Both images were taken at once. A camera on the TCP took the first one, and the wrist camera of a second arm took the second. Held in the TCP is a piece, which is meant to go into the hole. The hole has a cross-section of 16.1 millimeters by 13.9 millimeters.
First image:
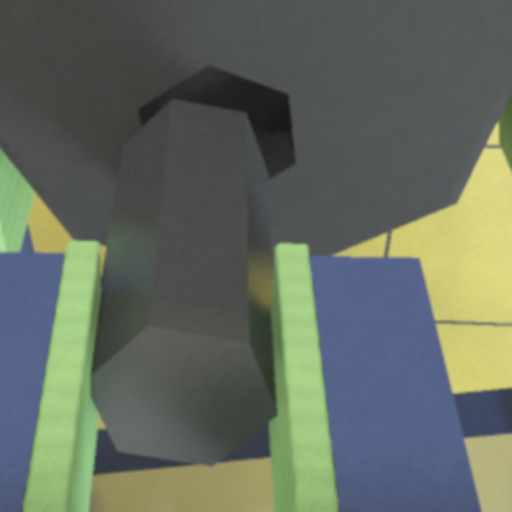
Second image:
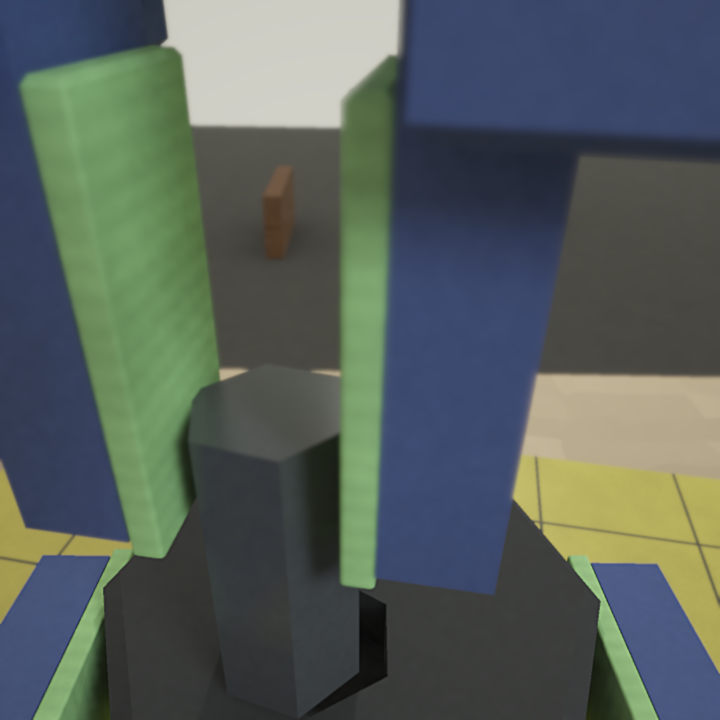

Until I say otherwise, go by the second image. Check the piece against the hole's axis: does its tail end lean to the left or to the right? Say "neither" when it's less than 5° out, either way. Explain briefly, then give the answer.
Tip at (290, 650)
20 mm back along its center line: (278, 485)
If it were straight, that would be at (281, 493)
The difference has a component of 3.0 px to the left
At about 12.55 px/mm, that's 3.0 / 12.55 = 0.2 mm
Its tail end leans asin(0.2 / 20) = 1° that way, so its tip points to the right
Answer: neither
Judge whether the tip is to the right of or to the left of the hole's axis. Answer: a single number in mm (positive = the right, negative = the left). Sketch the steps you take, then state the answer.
Tip at (290, 650), hole at (316, 636)
Gap along the axis ≈ 0.5 mm
Pushed straight in, it lands at (291, 653)
Its miss has a component of 26.2 px to the left
Scale that way ≈ 10.32 px/mm
Offset = 26.2 / 10.32 = 2.5 mm
Answer: -2.5
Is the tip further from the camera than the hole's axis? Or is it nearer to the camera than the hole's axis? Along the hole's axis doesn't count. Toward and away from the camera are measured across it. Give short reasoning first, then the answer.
The second image: tip at (290, 650), hole at (316, 636)
The first image: tip at (195, 158), hole at (218, 136)
Let g be the gap along the axis, d the offset away from the second image's camera, and s the offset to the right in the second image
s ≈ -2.5 mm
In the second image it looks -1.1 mm out along the axis: 0.58 g + 0.81 d + 0.03 s = -1.1
In the first image it looks 2.0 mm out along the axis: 0.61 g - 0.77 d - 0.18 s = 2.0
Solving: g = 0.5 mm, d = -1.6 mm
Answer: Nearer
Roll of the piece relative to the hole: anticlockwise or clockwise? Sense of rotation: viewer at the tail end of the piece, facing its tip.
Anticlockwise
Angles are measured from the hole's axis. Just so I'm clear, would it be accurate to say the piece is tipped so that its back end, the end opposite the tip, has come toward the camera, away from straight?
No
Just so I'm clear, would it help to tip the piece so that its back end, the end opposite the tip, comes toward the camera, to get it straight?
Yes
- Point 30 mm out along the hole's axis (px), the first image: (221, 413)
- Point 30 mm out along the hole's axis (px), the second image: (309, 381)
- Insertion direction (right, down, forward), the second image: [-0.02, 0.86, 0.51]
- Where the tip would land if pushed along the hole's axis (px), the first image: (196, 155)
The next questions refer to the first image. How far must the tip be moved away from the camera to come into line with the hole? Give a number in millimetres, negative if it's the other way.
-2.2
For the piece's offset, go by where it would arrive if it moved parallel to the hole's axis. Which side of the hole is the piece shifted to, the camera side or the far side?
The far side, 2.2 mm.
